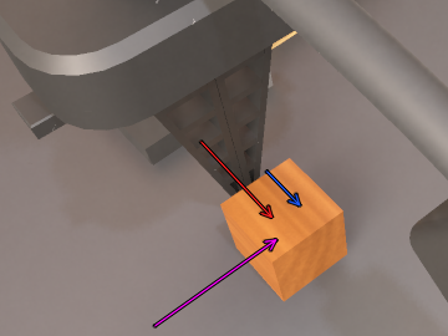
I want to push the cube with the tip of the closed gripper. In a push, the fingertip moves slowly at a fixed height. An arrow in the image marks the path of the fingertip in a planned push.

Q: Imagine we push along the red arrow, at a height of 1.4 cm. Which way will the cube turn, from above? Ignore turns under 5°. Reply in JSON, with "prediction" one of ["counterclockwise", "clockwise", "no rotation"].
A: {"prediction": "no rotation"}
